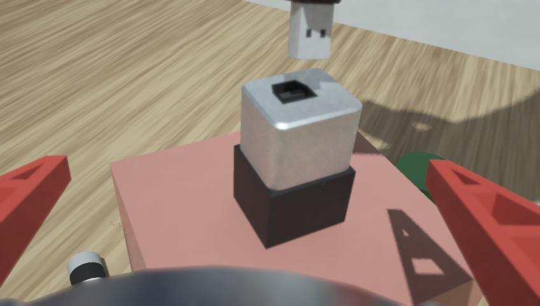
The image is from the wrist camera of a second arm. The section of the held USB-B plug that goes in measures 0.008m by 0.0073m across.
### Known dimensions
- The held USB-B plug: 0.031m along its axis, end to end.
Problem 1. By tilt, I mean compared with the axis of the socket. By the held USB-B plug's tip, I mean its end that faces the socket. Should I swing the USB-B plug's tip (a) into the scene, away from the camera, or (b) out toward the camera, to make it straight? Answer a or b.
a

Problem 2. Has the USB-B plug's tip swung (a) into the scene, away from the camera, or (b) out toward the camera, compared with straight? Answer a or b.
b

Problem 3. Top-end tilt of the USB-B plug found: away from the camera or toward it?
The top end is tilted 18° away from the camera.

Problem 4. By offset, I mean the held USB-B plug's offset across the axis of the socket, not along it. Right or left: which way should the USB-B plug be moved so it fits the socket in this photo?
left

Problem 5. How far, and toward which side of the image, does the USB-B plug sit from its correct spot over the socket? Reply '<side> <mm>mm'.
right 2.3mm

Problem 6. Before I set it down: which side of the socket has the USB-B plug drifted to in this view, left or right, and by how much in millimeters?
Right, 2.3 millimeters

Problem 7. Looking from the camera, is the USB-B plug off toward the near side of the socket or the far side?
Near side
